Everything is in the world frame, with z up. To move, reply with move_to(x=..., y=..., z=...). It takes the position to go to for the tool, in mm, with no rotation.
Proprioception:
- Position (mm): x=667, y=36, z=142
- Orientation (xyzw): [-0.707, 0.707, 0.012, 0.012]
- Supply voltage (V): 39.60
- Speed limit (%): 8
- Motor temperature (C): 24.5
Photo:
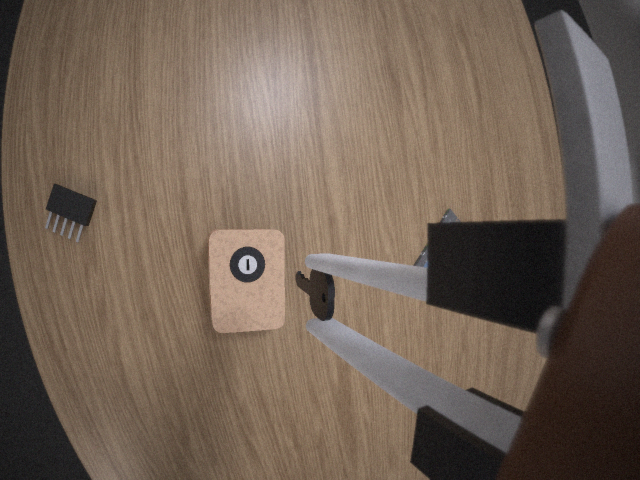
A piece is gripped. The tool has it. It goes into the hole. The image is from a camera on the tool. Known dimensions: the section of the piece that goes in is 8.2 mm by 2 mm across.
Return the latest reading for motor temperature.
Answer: 24.5 C
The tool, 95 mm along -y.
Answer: move_to(x=667, y=-59, z=142)
